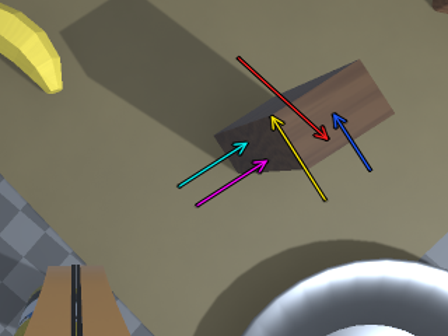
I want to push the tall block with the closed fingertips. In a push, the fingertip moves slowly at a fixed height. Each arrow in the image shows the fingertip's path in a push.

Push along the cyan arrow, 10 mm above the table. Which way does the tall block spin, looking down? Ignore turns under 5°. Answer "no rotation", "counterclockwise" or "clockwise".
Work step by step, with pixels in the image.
The push goes from (179, 186) to (246, 143).
In the image, it goes mostly right.
The center of mass is at (288, 126). Projected to the push's height, it's at (261, 133).
The push's line passes through the center of mass.
Pushing right, through the center of mass, slides it with almost no turn.
Answer: no rotation
